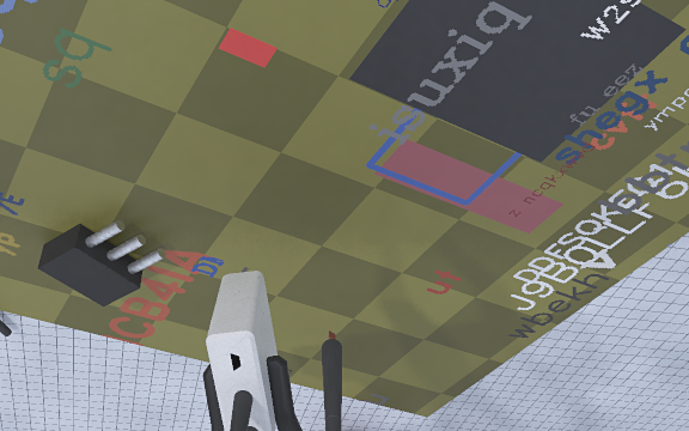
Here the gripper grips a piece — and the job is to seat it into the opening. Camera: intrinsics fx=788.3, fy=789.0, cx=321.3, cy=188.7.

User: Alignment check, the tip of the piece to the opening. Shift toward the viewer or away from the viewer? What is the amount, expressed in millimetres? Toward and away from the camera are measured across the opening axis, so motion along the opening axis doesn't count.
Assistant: away, 14.4 mm

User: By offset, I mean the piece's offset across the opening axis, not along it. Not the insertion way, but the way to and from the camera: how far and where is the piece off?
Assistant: 14.4 mm too close to the camera

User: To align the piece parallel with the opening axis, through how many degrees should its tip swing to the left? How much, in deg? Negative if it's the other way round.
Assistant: 0

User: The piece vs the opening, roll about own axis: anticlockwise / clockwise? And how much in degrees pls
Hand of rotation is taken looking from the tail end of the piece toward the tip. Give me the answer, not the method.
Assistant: clockwise, 12°

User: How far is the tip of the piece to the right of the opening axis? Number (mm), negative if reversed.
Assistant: 24.3

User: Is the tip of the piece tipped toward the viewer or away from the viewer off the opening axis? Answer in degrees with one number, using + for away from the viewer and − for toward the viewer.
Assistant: 0
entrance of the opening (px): (236, 361)
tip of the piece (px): (331, 338)
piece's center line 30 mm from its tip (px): (333, 410)
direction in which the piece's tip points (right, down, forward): [0.00, -0.35, 0.94]
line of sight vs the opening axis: 33°
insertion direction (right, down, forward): [0.00, -0.35, 0.94]
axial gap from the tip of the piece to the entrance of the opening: 8.2 mm
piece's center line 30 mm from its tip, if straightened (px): (333, 410)
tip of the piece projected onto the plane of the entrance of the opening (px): (331, 321)
